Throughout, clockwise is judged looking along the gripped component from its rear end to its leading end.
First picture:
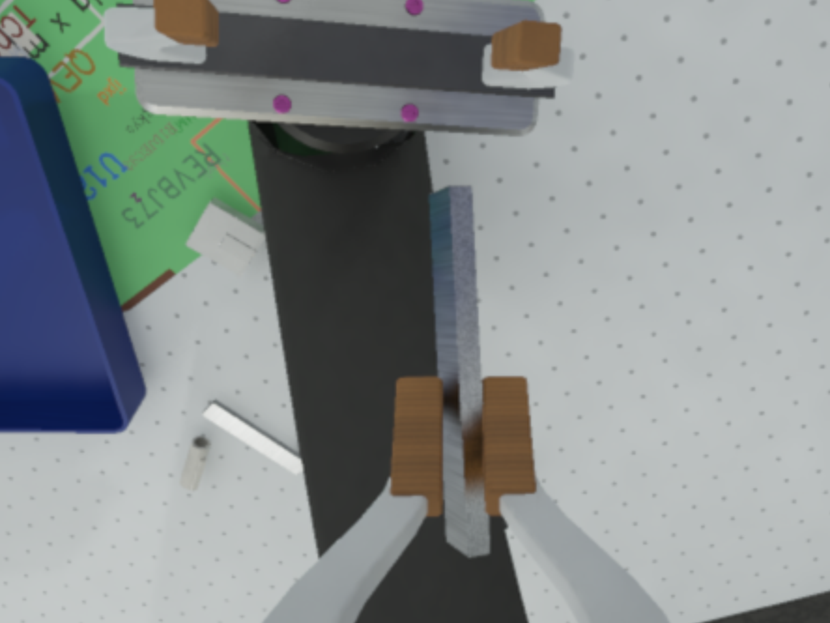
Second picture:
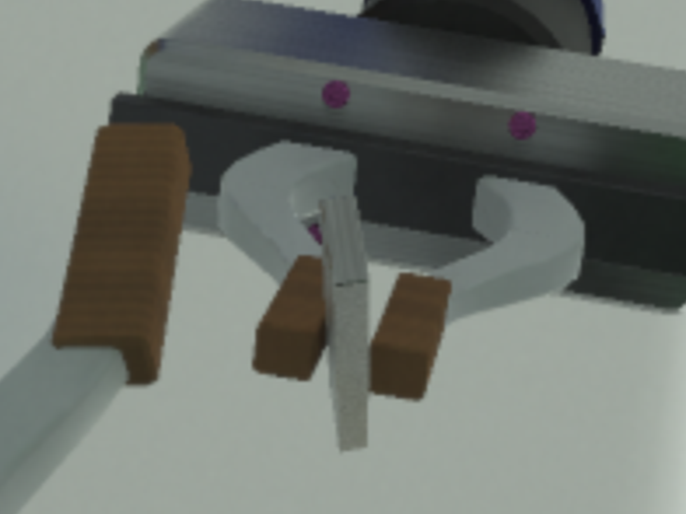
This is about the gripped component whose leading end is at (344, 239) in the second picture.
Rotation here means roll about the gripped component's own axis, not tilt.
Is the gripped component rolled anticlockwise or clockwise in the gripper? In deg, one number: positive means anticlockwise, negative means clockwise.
-21.1
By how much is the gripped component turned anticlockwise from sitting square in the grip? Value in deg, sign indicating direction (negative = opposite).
-21.1
